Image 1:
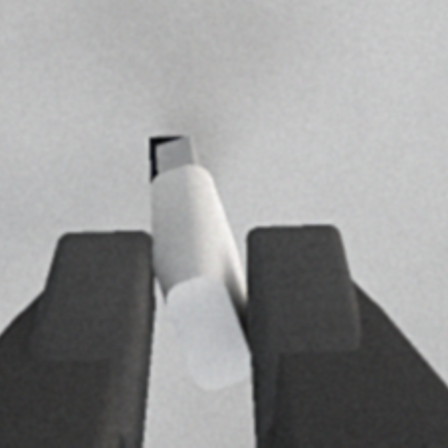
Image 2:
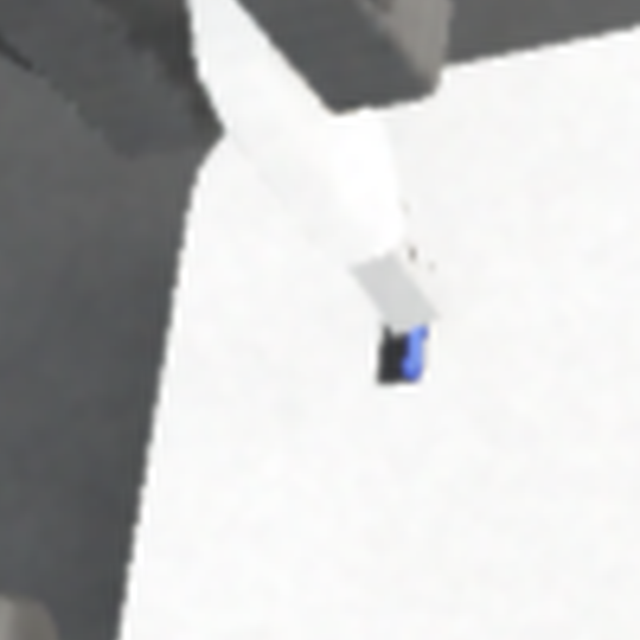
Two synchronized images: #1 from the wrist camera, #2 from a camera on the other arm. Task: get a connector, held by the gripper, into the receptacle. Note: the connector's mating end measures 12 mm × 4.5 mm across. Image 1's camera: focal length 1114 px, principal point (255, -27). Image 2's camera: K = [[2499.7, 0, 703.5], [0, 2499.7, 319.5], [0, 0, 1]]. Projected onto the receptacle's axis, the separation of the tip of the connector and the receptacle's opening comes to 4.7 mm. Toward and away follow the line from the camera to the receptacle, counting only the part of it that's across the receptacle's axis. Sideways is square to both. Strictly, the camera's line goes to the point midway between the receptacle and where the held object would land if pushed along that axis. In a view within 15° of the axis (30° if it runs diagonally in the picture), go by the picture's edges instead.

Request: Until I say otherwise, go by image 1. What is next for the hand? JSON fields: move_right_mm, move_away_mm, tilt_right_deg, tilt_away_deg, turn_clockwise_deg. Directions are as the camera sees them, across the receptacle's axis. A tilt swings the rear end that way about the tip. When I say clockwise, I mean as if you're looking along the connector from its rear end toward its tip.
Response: {"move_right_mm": -2.5, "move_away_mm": 2.1, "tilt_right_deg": -4, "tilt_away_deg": 4, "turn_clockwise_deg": 16}

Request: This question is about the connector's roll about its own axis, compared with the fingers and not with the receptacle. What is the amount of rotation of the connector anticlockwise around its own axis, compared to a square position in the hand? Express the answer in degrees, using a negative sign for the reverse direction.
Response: 17

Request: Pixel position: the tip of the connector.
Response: (187, 182)

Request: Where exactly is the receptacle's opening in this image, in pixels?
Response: (168, 179)

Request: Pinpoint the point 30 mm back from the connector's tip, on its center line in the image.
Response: (204, 302)

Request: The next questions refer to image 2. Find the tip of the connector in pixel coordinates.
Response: (409, 275)

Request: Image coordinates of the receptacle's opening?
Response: (405, 323)

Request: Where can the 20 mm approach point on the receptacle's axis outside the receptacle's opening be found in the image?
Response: (292, 210)

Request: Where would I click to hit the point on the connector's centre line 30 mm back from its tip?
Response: (261, 63)

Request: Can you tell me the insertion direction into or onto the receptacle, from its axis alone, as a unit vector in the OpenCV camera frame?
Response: [0.36, 0.47, 0.81]

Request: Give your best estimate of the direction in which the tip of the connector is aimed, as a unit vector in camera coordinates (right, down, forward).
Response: [0.29, 0.53, 0.80]

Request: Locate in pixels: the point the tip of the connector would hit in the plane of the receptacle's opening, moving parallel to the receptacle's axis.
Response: (433, 301)

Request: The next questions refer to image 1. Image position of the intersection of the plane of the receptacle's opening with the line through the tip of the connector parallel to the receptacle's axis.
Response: (188, 165)

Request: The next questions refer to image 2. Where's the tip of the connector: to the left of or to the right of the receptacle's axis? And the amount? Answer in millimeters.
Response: right, 3.2 mm

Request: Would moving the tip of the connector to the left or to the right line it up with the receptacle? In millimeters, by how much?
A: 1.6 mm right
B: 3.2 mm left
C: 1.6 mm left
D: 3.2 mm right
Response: B
